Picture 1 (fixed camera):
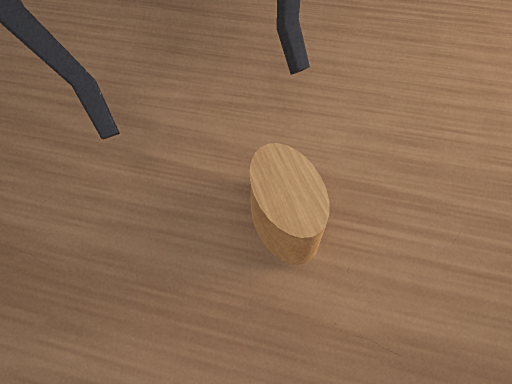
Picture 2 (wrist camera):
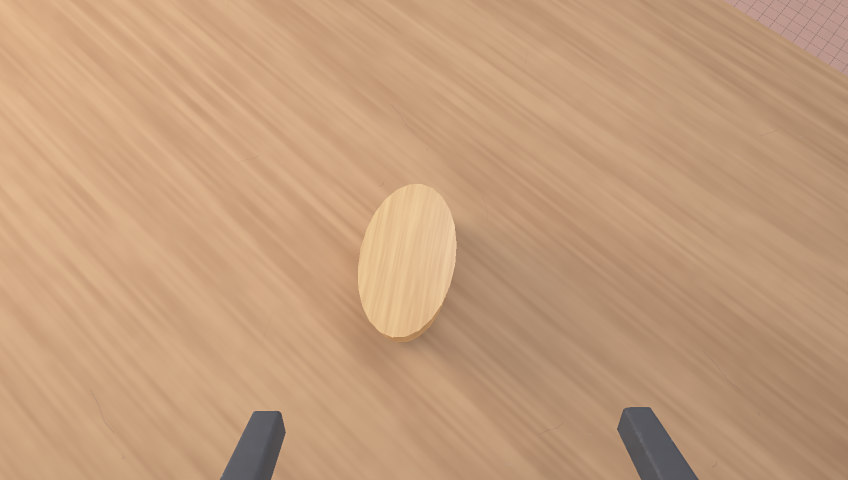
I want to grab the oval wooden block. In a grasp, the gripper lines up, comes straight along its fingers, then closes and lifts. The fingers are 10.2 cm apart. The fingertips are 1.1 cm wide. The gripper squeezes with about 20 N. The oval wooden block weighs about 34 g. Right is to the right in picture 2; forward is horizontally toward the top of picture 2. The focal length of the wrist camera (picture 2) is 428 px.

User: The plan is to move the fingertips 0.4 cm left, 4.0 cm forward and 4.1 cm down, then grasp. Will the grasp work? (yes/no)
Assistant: yes

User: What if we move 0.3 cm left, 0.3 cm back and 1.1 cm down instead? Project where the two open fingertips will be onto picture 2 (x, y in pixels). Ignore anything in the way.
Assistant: (283, 429) and (596, 426)

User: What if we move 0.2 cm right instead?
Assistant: (289, 422) and (625, 419)

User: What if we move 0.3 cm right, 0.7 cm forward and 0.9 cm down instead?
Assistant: (304, 396) and (615, 393)

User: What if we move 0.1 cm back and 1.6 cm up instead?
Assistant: (264, 435) and (648, 431)

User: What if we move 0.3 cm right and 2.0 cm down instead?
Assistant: (310, 415) and (603, 412)

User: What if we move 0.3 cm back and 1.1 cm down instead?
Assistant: (293, 429) and (605, 426)

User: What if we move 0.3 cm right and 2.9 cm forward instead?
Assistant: (301, 325) and (617, 323)
